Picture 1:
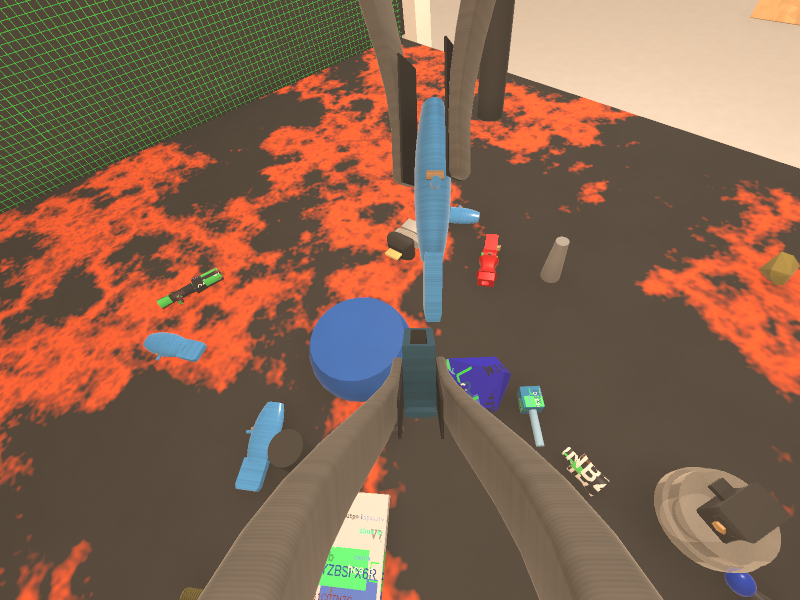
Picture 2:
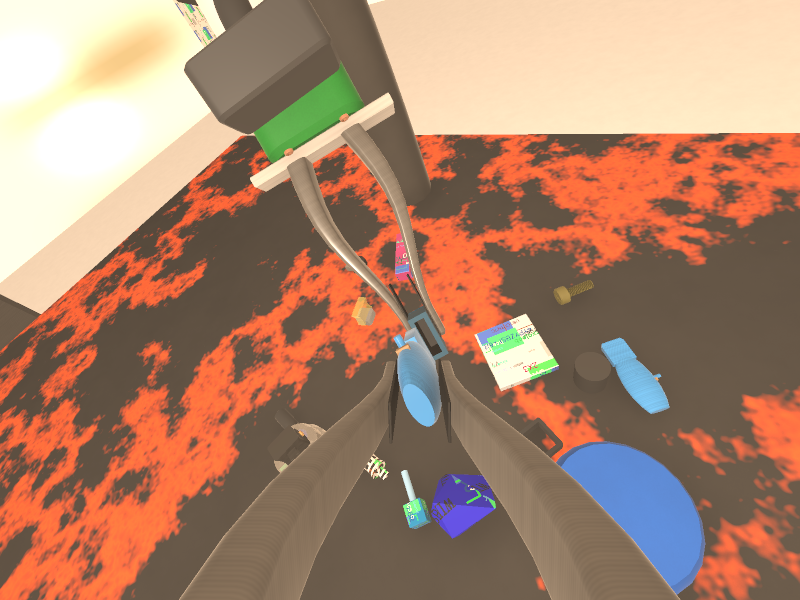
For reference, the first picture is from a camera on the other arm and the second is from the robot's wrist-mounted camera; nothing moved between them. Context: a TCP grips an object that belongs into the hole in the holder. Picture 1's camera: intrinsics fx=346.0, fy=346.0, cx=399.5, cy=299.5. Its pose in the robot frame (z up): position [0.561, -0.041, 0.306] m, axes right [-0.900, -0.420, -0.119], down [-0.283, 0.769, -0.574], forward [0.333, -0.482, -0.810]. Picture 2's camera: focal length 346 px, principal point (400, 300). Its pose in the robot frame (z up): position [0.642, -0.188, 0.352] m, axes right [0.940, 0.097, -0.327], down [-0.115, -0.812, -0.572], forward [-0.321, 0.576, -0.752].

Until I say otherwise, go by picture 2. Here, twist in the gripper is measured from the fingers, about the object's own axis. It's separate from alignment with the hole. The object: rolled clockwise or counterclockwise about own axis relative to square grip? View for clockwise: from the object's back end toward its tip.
Counterclockwise
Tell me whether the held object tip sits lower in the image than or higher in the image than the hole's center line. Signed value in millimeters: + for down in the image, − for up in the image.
2.7
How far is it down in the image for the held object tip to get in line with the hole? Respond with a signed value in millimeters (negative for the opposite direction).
-2.7
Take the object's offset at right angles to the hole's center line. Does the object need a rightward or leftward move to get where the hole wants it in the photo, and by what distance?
Rightward, 4.2 mm
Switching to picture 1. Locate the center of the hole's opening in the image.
(418, 336)
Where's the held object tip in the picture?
(431, 316)
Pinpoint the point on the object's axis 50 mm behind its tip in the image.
(432, 173)
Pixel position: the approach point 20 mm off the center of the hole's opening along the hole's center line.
(417, 281)
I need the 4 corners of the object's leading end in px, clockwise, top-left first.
(424, 312), (436, 312), (440, 321), (426, 321)
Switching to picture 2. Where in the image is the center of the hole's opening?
(428, 337)
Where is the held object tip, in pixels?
(420, 345)
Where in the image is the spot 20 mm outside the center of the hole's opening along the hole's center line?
(429, 346)
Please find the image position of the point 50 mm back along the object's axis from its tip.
(419, 380)
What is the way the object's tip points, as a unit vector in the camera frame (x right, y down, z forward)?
[0.07, -0.14, 0.99]
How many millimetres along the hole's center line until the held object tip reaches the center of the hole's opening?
7.0 mm
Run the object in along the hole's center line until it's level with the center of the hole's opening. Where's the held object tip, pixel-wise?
(420, 342)
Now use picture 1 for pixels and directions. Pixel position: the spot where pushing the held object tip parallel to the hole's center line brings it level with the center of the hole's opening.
(431, 335)
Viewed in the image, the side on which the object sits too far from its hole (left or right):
Right
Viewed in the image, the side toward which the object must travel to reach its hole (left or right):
Left
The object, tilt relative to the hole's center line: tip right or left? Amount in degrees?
Left, 1°
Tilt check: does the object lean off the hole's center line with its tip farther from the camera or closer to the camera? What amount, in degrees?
0°
